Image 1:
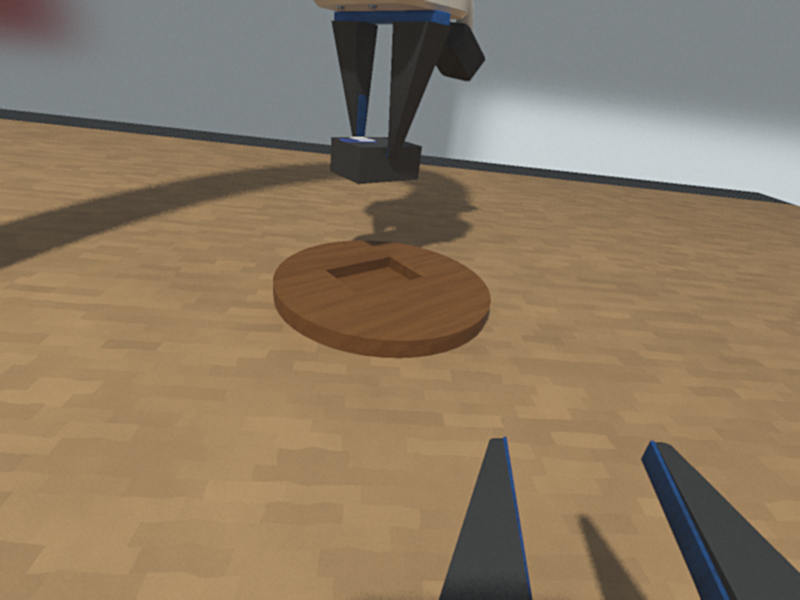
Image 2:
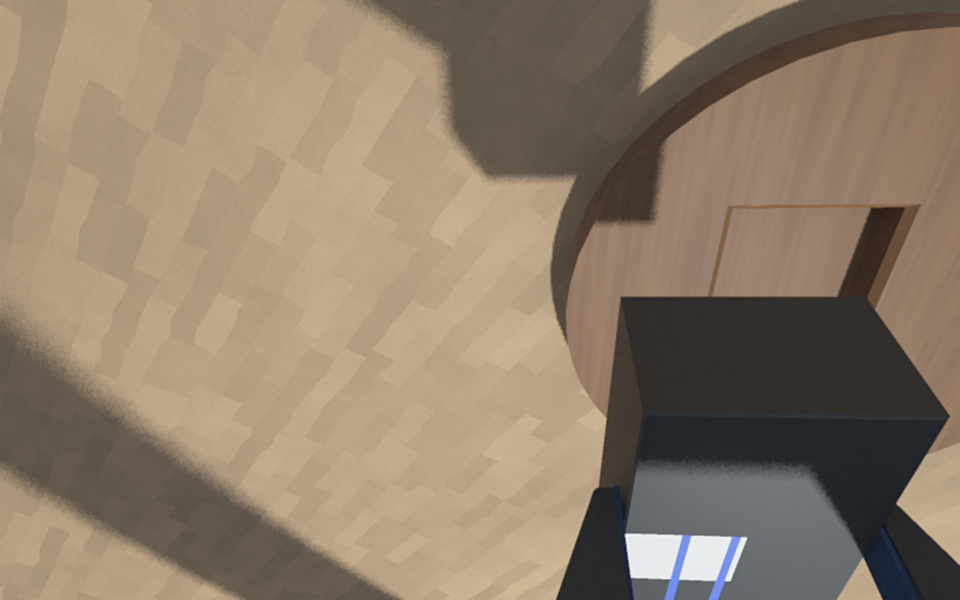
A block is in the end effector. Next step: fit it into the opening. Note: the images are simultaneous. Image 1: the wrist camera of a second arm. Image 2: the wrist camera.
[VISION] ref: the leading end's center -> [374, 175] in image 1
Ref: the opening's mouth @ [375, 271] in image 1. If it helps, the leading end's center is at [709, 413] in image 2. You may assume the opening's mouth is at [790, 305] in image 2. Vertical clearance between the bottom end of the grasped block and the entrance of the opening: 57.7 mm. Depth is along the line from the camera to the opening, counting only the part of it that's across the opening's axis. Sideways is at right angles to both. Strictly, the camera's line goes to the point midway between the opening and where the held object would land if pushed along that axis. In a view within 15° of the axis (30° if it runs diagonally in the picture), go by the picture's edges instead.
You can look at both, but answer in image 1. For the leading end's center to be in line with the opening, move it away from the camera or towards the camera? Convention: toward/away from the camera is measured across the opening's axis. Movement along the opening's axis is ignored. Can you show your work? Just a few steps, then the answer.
Image 1: leading end at [374, 175], opening at [375, 271]
Image 2: leading end at [709, 413], opening at [790, 305]
Let g be the gap along the axis, d the offset away from image 1's camera, and s the offset to the right in image 1
s ≈ -6.8 mm
In image 1 it looks 70.5 mm out along the axis: 0.91 g + 0.42 d + 0.01 s = 70.5
In image 2 it looks 11.9 mm out along the axis: 0.69 g - 0.68 d - 0.23 s = 11.9
Solving: g = 57.6 mm, d = 43.2 mm
Answer: Towards
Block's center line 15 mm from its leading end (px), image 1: [376, 154]
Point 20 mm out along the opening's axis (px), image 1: [377, 245]
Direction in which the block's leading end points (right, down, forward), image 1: [-0.11, 0.87, 0.48]
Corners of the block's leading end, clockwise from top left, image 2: [620, 294], [864, 295], [777, 503], [596, 498]
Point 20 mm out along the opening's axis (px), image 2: [817, 356]
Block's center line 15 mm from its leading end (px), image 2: [731, 484]
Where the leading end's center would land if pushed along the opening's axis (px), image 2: [656, 240]
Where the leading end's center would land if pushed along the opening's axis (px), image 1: [368, 248]

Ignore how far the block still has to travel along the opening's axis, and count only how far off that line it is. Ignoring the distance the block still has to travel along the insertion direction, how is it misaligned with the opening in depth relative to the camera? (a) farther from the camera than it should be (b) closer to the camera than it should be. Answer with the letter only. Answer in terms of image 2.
b
